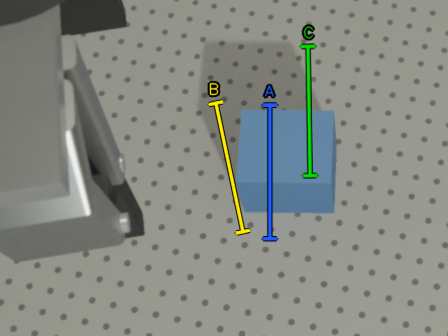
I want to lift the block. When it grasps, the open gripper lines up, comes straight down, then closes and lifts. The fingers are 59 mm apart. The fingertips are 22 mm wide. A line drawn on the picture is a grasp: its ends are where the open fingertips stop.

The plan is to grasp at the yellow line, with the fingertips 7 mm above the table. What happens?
It slips out as the fingers close.
